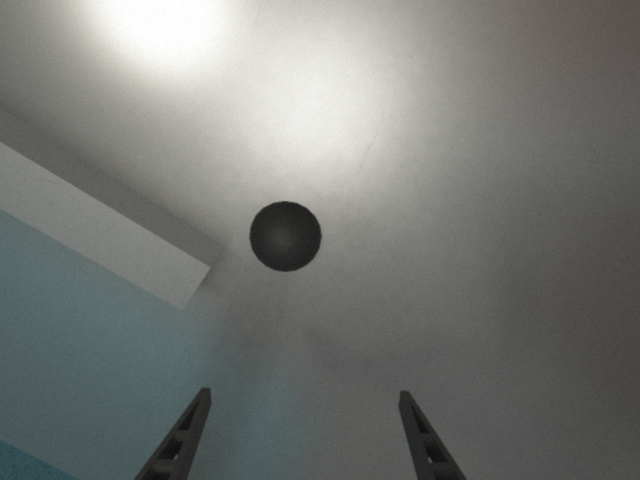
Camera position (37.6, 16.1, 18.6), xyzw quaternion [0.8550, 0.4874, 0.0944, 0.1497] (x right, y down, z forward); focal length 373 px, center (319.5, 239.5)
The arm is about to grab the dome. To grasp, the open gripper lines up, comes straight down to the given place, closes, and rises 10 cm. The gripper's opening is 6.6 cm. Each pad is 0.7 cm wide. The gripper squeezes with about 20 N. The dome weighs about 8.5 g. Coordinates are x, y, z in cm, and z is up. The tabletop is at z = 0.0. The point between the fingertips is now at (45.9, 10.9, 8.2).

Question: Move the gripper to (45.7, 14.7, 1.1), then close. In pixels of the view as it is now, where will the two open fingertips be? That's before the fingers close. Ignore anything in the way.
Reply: (305, 259) and (434, 263)

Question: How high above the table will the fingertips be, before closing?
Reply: 1.1 cm

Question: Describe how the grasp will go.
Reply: A finger hits the dome on the way in.
